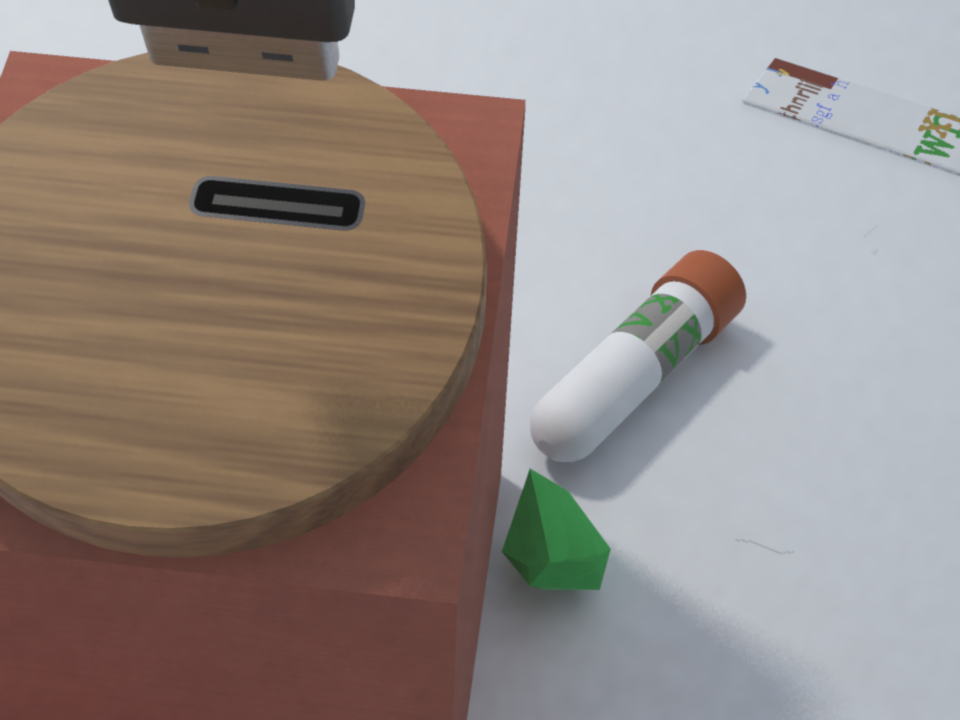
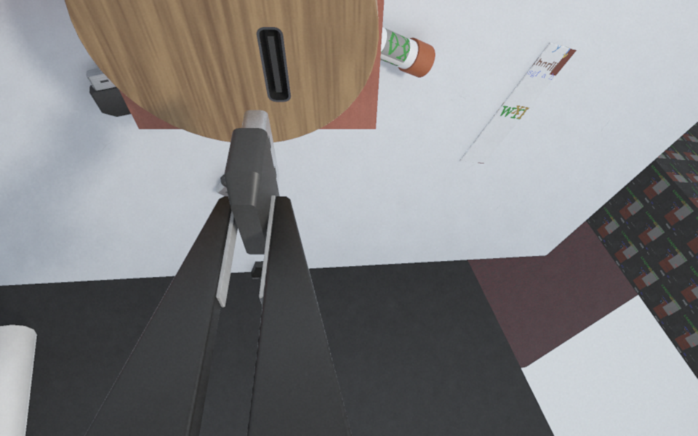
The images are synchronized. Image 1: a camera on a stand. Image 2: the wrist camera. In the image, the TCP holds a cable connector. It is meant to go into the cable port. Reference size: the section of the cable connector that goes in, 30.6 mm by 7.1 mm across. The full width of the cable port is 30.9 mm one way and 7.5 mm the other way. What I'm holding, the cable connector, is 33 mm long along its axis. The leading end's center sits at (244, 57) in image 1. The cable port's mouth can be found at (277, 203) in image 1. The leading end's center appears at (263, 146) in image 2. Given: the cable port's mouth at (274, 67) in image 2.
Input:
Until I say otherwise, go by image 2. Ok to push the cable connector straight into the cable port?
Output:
Yes. It's lined up and straight, so push it straight in.
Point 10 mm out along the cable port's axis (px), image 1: (270, 170)
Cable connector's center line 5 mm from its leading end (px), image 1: (239, 35)
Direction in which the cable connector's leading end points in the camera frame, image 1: [0.00, 0.49, 0.87]
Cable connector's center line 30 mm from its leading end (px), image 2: (252, 223)
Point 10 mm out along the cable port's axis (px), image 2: (272, 84)
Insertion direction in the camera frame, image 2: [0.00, -0.82, 0.58]
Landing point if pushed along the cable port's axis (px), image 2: (274, 66)
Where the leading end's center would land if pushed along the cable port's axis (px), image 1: (276, 203)
